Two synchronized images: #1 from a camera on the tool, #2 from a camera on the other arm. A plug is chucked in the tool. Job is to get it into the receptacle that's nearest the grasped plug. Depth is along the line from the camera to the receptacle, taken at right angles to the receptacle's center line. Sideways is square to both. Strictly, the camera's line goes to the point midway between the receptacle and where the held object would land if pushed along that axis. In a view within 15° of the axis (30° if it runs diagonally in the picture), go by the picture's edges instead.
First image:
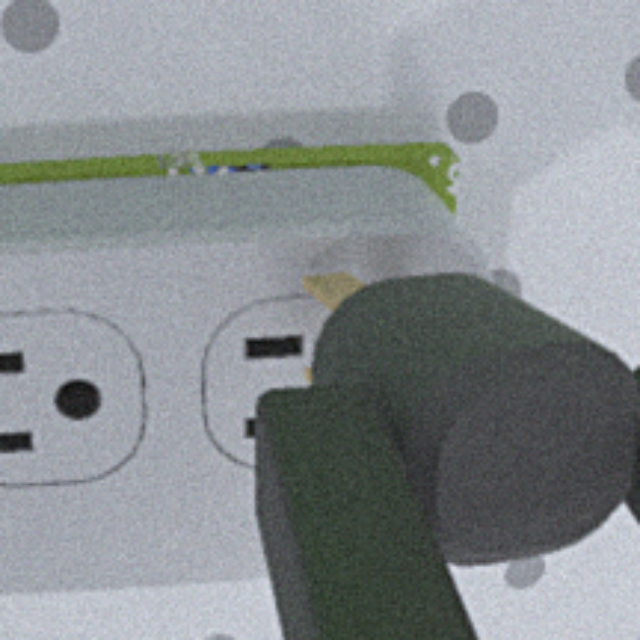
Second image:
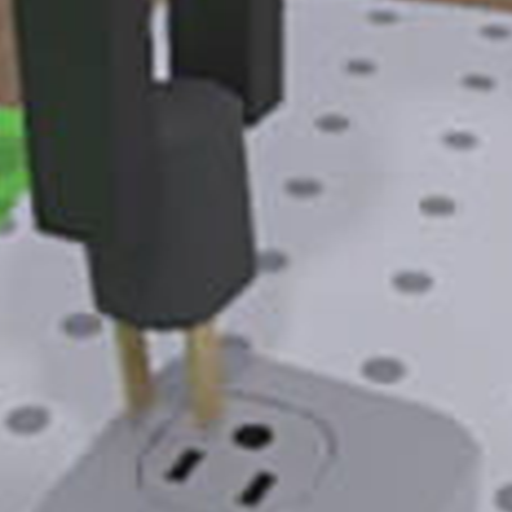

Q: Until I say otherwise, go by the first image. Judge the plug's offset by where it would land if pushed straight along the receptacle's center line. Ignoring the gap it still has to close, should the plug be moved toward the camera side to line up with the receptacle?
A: No
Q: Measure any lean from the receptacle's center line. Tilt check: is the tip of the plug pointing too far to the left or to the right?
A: left
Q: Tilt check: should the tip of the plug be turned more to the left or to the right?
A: right
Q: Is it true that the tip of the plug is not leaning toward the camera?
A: Yes
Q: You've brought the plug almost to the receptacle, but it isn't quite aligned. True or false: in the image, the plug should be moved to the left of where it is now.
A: True
